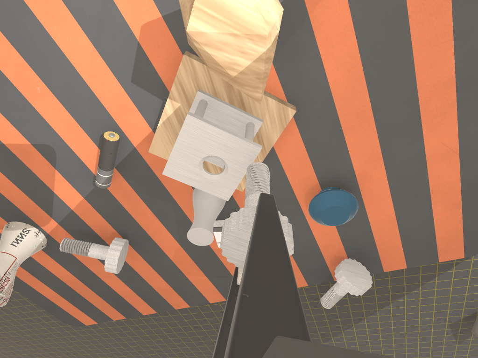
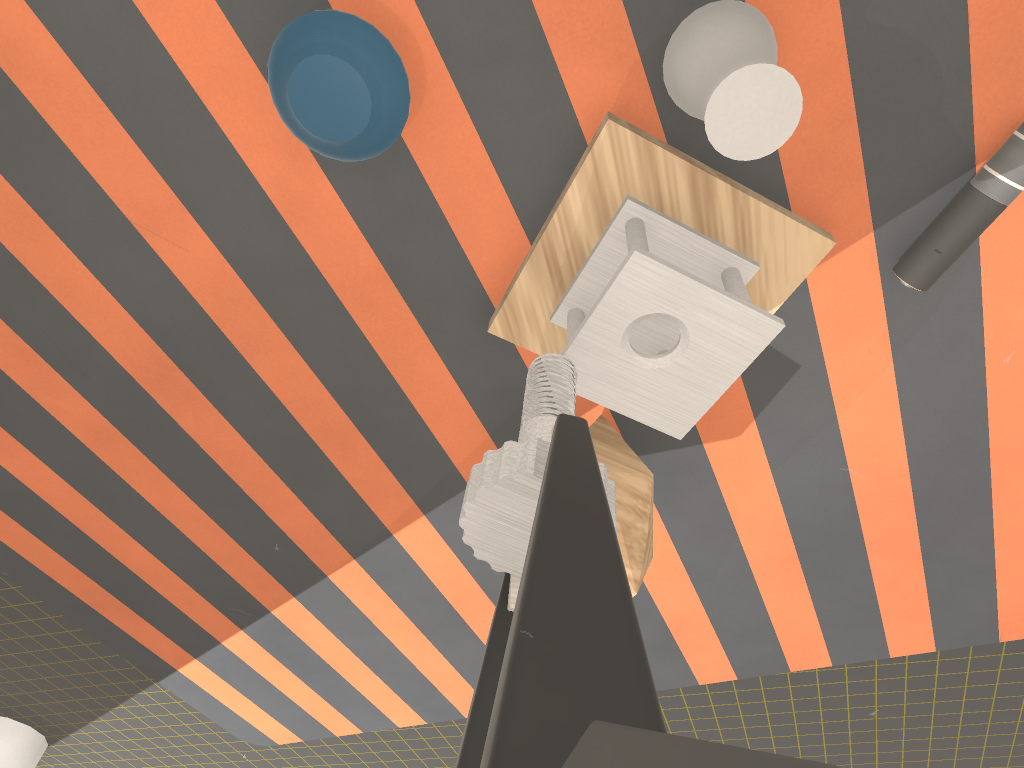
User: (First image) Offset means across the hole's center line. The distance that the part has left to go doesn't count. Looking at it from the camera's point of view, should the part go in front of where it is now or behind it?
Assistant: behind

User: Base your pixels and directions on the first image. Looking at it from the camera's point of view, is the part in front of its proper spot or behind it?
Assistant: front

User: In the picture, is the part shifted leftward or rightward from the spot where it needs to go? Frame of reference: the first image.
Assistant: It's shifted rightward.

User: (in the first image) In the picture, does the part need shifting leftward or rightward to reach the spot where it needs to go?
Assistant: It needs shifting leftward.

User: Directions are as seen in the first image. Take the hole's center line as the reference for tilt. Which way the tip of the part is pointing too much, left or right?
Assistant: It points too much to the left.

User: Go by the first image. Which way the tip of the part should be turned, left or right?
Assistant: It should be turned to the right.

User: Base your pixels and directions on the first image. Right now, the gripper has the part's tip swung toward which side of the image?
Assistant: Left
